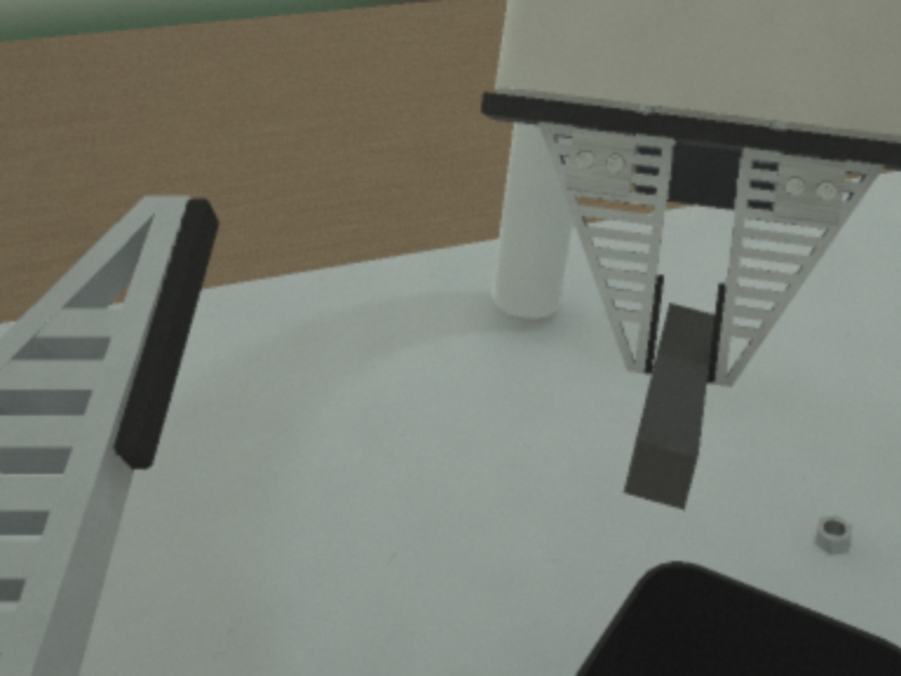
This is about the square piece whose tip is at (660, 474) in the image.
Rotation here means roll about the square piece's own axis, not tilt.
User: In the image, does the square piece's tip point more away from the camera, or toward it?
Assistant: toward
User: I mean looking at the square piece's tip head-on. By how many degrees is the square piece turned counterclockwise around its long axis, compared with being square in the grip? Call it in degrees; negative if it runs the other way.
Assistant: -6
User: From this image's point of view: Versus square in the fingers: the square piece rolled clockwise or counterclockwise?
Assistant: clockwise
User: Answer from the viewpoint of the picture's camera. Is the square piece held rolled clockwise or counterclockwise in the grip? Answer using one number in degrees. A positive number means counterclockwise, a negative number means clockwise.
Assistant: -6
